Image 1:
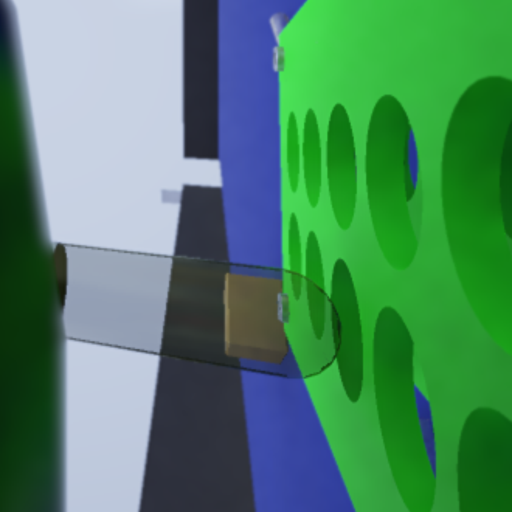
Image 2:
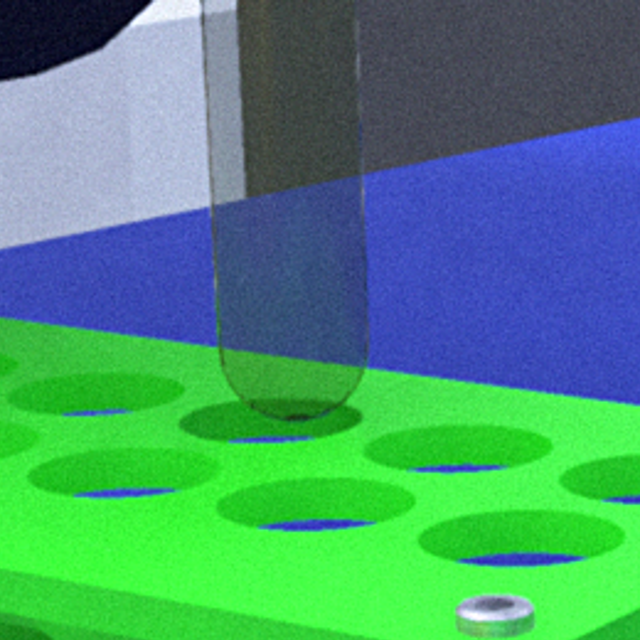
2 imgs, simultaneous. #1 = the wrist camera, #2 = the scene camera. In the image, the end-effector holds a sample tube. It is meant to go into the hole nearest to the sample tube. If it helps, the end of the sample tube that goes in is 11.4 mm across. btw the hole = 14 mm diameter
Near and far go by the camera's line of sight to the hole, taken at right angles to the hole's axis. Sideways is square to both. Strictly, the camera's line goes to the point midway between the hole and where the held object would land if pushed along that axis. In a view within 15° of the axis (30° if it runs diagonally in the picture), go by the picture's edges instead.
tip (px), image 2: (297, 418)
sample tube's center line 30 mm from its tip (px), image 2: (279, 14)
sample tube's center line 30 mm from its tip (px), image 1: (77, 291)
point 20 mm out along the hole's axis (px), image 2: (258, 154)
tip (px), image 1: (339, 329)

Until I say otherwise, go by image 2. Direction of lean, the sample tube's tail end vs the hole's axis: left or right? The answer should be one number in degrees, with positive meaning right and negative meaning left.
0

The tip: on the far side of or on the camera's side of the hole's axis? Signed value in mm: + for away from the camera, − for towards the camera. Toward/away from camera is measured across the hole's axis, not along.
0
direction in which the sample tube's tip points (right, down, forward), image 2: [0.03, 0.93, 0.36]
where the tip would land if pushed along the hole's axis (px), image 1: (341, 329)
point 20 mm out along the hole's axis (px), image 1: (156, 299)
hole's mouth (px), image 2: (270, 420)
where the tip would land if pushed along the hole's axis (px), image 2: (297, 420)

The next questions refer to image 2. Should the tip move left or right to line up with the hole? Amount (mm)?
left, 2 mm

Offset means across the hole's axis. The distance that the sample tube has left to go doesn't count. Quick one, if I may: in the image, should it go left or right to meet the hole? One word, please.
left
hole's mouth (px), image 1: (345, 326)

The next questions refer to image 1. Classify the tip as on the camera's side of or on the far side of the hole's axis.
far side

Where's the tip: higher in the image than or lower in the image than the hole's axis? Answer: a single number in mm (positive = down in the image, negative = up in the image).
0
